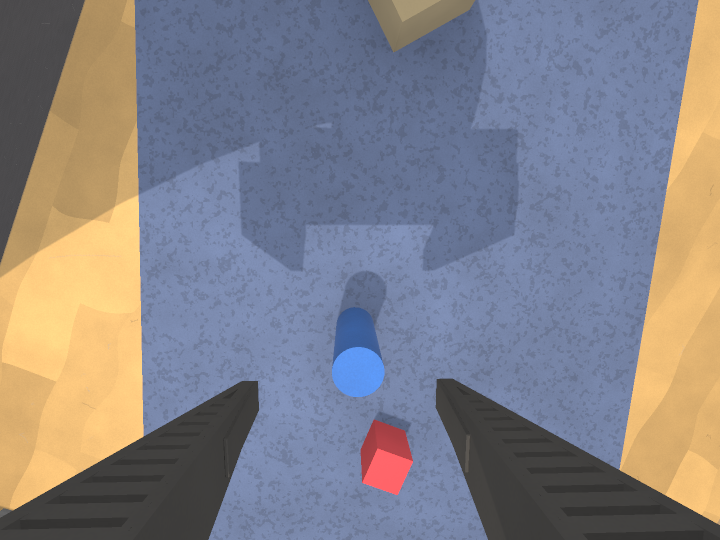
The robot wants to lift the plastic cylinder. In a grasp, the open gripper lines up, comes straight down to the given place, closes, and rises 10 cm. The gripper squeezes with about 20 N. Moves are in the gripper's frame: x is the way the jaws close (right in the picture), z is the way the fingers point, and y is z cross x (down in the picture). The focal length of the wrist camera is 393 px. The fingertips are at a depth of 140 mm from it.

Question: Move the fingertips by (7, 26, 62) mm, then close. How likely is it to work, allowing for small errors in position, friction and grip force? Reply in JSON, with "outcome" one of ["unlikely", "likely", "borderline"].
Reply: {"outcome": "unlikely"}

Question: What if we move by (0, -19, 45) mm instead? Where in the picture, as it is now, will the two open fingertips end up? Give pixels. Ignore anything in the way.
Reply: (279, 311) and (415, 310)

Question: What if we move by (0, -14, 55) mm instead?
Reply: (282, 316) and (411, 315)

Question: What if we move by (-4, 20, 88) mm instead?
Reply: (287, 357) and (395, 356)

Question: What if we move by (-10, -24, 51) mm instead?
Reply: (260, 298) and (392, 297)
